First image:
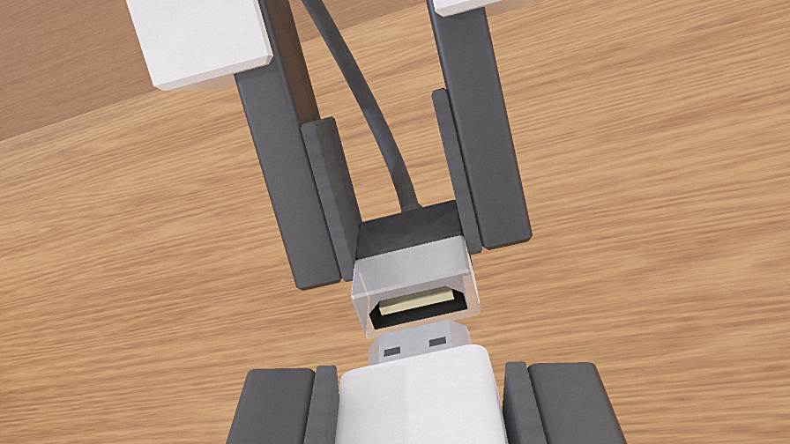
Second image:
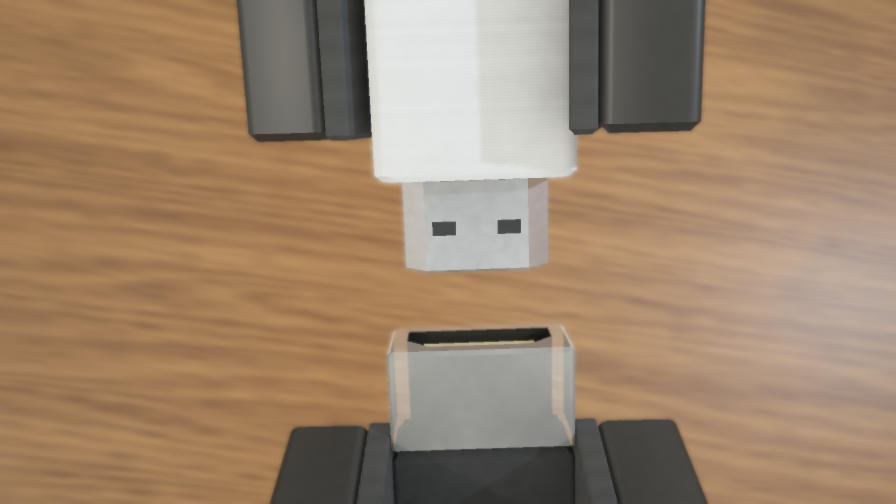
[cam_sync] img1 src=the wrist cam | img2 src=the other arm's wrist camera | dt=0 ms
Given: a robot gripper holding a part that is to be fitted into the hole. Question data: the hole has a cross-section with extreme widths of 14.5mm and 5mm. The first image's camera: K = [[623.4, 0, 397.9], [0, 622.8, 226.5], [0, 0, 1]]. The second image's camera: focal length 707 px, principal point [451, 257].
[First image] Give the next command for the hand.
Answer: It's lined up and straight, so push it straight in.
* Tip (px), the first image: [418, 338]
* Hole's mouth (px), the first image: [416, 306]
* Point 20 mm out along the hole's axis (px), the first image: [420, 406]
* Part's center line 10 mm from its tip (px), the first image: [420, 390]
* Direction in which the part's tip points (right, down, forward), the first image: [0.00, -0.49, 0.87]
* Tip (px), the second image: [477, 266]
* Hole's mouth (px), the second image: [479, 336]
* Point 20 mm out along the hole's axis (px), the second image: [473, 136]
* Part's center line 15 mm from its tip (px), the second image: [472, 112]
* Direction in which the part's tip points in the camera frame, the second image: [0.03, 0.98, 0.20]
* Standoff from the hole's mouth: 7.2 mm
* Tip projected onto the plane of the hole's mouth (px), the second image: [478, 336]
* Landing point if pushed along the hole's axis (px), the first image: [416, 307]
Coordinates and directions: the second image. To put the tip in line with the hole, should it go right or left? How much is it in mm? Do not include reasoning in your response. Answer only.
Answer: 0.0 mm
